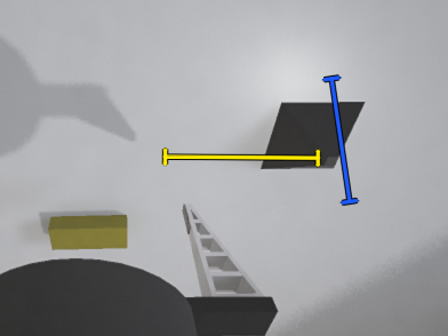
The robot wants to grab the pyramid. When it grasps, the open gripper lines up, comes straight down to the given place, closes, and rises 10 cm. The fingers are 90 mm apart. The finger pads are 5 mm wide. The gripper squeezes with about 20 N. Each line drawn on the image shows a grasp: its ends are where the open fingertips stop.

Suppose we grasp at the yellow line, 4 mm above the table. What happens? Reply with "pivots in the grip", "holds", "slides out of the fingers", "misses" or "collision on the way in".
collision on the way in
